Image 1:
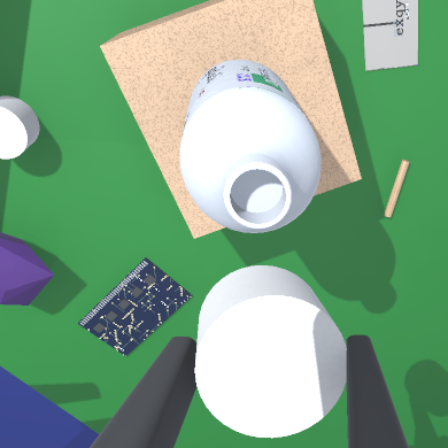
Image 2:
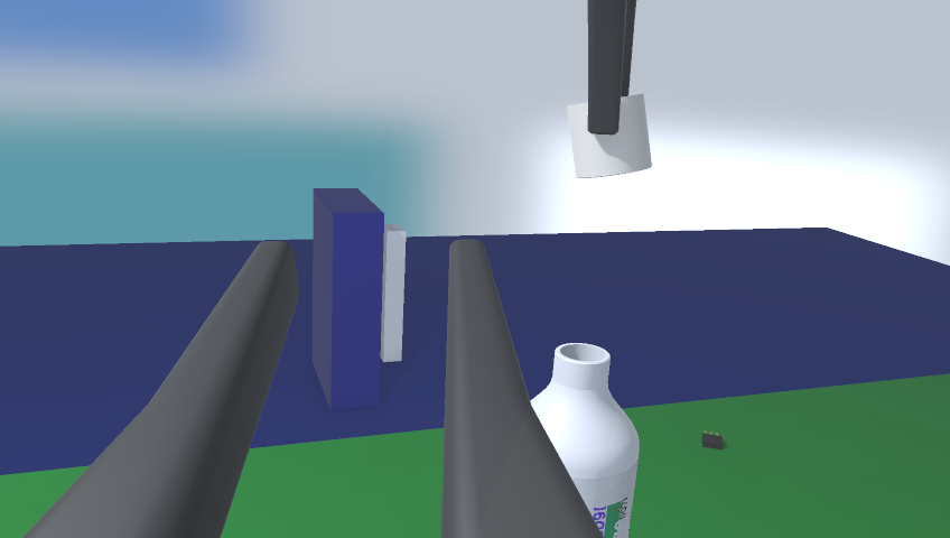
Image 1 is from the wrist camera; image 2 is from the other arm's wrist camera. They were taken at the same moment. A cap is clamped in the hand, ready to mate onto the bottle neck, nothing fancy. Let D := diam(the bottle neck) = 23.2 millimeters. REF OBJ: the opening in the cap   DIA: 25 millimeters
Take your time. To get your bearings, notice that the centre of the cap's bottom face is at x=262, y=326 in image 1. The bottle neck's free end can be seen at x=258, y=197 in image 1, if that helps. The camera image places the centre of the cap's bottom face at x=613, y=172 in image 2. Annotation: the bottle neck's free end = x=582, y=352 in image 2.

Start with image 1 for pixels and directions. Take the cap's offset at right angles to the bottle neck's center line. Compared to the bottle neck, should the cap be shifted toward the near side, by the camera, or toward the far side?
Toward the near side, 5 mm.

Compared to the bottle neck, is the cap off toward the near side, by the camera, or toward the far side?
Toward the far side, 5 mm.

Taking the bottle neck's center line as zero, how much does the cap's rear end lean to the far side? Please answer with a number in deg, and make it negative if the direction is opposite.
-13

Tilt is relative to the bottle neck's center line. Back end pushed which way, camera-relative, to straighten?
Away from the camera.
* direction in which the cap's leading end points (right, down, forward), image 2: [0.15, 0.97, 0.18]
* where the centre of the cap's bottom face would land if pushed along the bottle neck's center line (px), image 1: x=247, y=212
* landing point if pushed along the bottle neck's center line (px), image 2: x=593, y=357
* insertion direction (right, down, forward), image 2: [-0.06, 0.96, 0.27]
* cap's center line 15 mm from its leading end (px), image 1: x=268, y=347
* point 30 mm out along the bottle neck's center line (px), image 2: x=589, y=283
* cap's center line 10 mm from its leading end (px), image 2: x=610, y=146

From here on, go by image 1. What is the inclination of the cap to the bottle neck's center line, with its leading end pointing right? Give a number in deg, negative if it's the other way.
-3

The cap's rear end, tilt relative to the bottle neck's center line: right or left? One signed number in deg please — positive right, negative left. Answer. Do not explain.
+3
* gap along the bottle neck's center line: 77 mm
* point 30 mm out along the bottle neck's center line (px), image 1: x=264, y=230

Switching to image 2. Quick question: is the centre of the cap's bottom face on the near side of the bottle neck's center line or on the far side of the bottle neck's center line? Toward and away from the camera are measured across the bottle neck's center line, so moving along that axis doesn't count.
near side

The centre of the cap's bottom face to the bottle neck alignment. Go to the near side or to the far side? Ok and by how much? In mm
far side, 4 mm
